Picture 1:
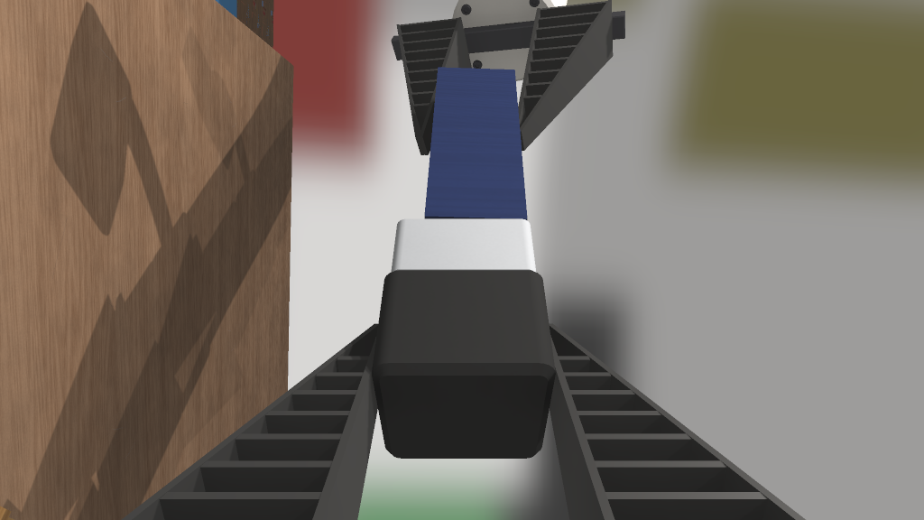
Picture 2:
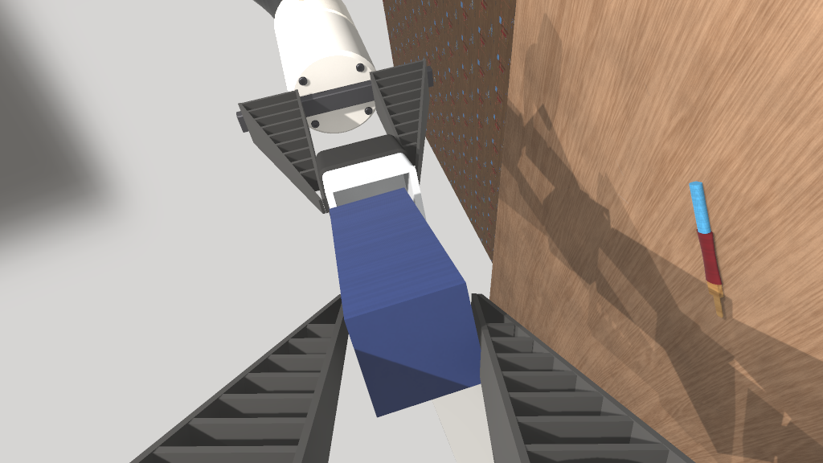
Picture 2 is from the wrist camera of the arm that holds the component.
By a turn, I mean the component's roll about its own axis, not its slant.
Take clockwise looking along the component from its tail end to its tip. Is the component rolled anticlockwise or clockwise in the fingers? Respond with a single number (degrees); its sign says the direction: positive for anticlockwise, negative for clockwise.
13
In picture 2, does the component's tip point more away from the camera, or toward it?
away
